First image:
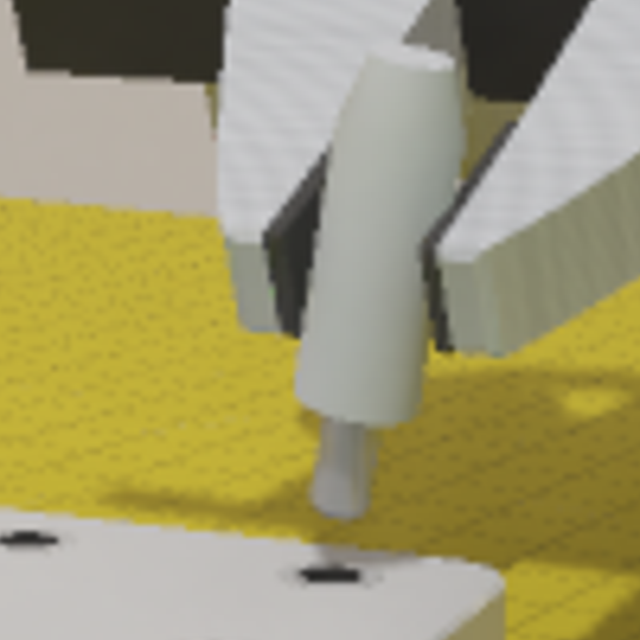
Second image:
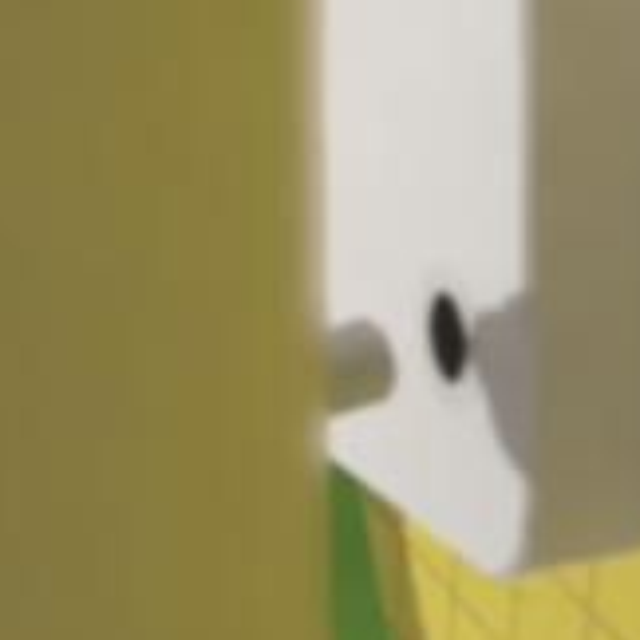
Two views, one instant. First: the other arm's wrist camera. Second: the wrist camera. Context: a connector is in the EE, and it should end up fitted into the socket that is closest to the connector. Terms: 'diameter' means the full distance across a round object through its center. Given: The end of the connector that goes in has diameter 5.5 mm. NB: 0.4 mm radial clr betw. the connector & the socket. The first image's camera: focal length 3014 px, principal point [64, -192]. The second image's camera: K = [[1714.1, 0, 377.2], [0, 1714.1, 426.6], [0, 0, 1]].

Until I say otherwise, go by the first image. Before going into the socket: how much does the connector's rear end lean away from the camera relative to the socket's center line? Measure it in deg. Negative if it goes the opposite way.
-10

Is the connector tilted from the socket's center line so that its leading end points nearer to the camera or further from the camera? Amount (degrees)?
10° further

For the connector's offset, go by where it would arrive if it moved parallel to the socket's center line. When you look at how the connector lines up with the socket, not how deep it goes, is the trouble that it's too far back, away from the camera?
Yes

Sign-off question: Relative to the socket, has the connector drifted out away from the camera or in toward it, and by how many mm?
Out away from the camera, 2 mm

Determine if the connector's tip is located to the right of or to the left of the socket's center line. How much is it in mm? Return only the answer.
1 mm right

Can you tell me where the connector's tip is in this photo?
[337, 511]

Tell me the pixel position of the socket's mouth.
[330, 575]

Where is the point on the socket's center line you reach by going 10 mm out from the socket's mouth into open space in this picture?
[330, 466]

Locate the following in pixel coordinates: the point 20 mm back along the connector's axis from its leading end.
[371, 306]

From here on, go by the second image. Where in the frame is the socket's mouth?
[447, 337]

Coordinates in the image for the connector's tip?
[386, 355]

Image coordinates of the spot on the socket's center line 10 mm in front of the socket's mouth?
[304, 357]

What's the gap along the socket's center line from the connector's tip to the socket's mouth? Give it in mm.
5 mm

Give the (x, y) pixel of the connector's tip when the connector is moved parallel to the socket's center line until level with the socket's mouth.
[464, 344]

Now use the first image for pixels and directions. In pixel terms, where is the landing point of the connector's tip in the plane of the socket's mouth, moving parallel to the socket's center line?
[337, 569]

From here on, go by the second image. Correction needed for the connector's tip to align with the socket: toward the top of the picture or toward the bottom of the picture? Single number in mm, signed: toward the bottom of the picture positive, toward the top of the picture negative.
-1
